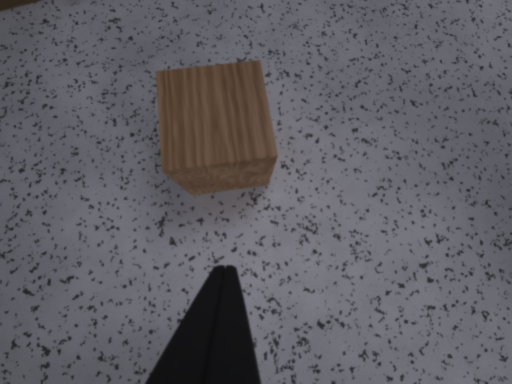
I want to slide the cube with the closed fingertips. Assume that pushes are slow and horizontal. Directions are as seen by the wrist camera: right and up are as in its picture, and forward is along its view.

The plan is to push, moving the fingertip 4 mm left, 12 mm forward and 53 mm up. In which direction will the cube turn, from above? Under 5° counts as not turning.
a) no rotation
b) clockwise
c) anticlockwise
a
